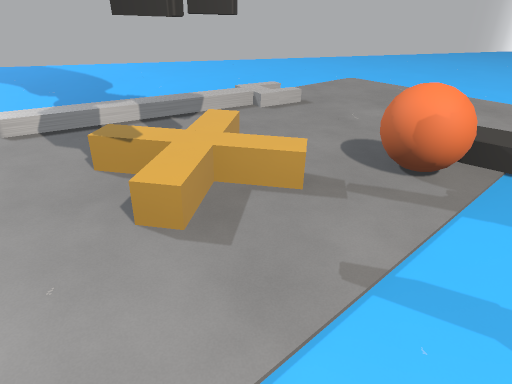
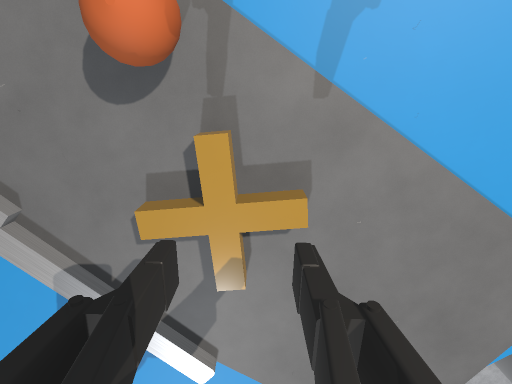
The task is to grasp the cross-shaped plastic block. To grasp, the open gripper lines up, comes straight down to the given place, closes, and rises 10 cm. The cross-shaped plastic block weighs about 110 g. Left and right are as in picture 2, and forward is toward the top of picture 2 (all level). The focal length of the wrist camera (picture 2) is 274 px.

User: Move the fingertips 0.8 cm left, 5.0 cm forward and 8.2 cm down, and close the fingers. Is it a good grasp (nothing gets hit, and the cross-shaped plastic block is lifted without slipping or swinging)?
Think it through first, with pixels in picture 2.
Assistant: Open fingertips: [191, 144] and [272, 146]
Their height above the table: 0.5 cm
Way in: clear.
The fingers overlap it by 1.7 cm from their tips.
Width at the pads: 2.3 cm
Once gripped, the pads press on it head-on.
Weight: about 110 g
Center of mass: [223, 214], 5.5 cm horizontally from the middle of where it's gripped
The pads can hold that.
Answer: Yes
